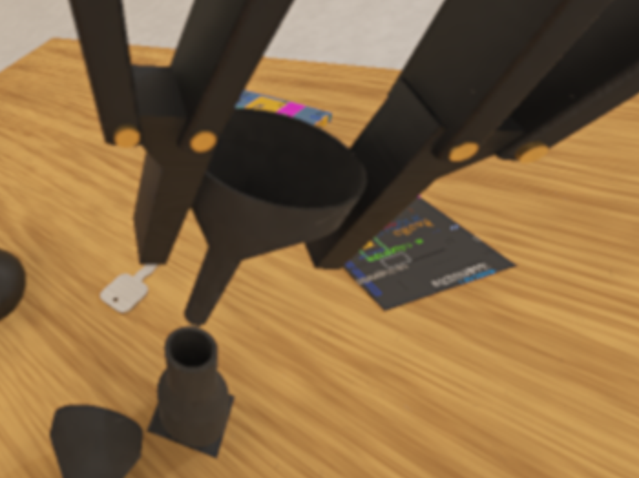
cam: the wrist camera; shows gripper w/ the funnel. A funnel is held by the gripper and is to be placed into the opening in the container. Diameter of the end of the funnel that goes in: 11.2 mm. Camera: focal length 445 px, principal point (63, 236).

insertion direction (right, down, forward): [0.22, 0.68, 0.70]
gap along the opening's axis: 21 mm
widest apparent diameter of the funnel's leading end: 26 px
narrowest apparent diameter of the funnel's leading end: 19 px
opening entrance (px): (190, 348)
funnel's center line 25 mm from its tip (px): (215, 272)
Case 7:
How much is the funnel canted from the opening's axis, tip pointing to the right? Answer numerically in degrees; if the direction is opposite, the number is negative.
-16
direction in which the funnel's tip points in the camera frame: [-0.06, 0.70, 0.71]
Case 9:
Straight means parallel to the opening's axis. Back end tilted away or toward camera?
away
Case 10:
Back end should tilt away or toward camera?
toward
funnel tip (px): (195, 315)
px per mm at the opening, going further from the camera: 2.3
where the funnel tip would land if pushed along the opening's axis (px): (196, 343)
